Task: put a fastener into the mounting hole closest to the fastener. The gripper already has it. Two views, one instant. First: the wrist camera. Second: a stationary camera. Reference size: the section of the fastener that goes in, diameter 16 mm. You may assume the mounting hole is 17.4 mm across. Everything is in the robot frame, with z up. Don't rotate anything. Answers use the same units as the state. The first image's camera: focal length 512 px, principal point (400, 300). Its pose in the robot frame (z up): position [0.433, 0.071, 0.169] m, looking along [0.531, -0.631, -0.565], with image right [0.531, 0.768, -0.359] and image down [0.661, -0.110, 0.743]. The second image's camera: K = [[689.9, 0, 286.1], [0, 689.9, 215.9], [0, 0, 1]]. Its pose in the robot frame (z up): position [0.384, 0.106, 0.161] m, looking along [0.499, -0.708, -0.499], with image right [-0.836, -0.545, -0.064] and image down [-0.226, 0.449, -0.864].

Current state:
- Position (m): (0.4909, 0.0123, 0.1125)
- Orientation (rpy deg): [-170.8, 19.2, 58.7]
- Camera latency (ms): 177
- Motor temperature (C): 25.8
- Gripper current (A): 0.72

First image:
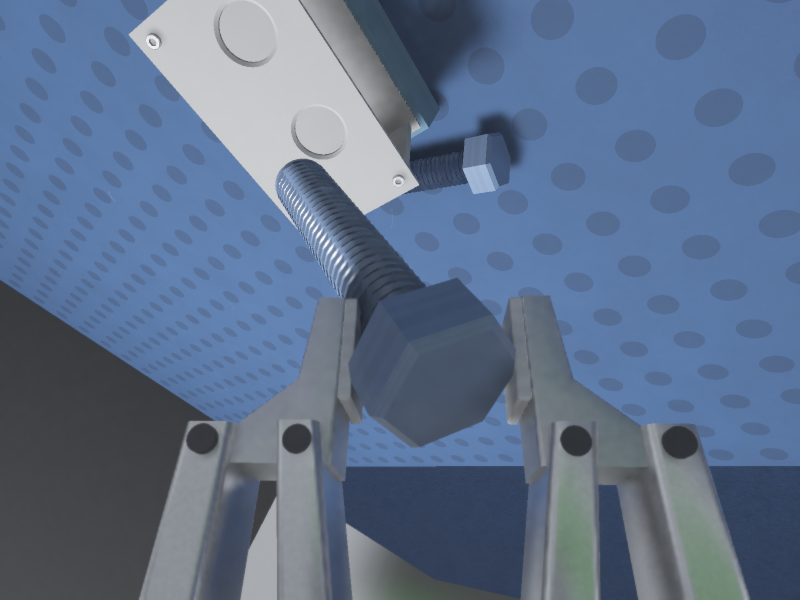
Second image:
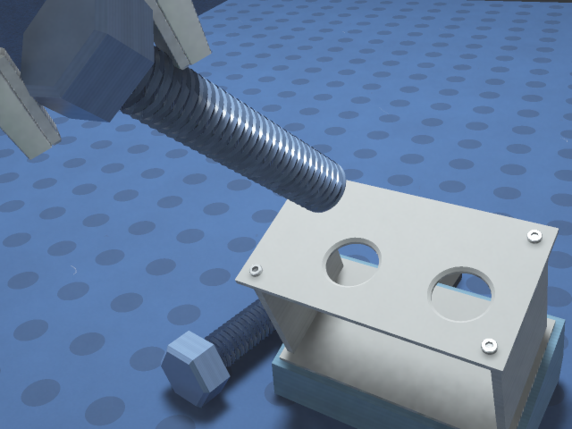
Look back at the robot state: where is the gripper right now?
(0.4909, 0.0123, 0.1125)

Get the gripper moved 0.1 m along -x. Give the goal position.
(0.3909, 0.0123, 0.1125)

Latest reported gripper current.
0.72 A
